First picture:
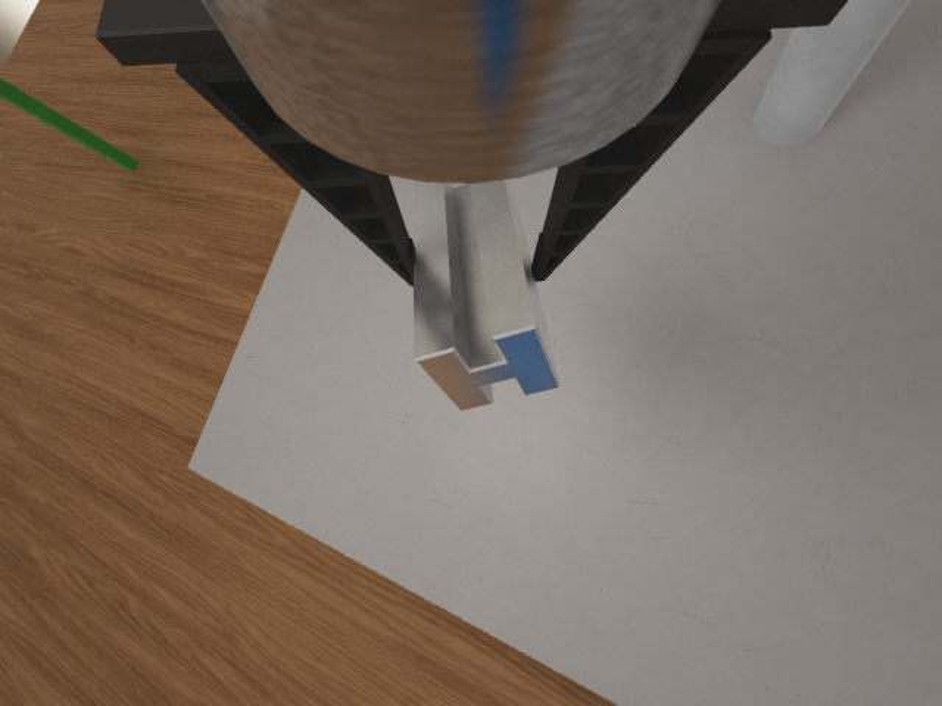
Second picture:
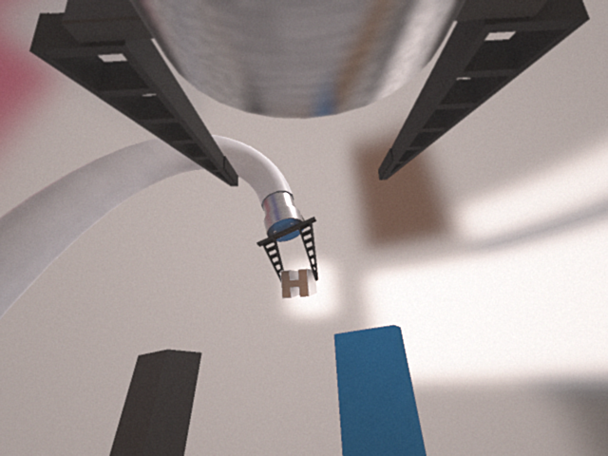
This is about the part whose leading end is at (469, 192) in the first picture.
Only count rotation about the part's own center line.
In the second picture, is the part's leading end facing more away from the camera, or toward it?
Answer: toward
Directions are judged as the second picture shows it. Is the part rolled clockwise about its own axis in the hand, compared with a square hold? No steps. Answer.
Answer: yes
